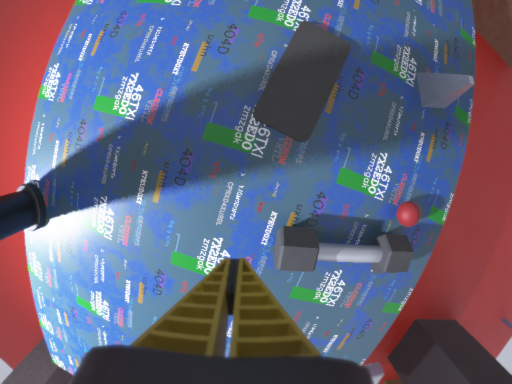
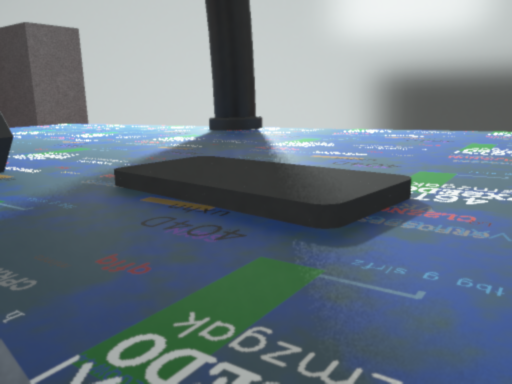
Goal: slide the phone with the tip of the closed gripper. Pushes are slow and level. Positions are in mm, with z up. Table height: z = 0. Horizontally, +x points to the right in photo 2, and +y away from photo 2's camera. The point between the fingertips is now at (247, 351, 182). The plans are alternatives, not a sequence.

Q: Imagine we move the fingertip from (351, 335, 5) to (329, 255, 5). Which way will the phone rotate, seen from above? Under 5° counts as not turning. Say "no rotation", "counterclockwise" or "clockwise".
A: counterclockwise

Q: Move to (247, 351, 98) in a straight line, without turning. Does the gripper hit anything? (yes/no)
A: no

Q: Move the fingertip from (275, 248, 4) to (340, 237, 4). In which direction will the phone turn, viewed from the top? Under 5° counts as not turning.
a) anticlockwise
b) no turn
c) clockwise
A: c

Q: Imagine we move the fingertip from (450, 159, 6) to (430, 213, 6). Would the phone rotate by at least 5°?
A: Yes

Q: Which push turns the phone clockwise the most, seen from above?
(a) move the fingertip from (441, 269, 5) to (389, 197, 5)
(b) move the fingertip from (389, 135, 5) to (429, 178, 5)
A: (a)

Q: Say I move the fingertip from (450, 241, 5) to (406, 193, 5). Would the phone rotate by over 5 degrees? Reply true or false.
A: true

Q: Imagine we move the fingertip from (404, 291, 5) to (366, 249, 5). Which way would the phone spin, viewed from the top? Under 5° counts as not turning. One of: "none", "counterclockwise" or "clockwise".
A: counterclockwise

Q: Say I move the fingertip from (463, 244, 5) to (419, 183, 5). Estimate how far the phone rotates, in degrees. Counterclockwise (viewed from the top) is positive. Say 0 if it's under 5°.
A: -30

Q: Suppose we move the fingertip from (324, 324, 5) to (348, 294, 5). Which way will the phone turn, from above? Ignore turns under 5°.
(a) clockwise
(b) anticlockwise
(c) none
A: c
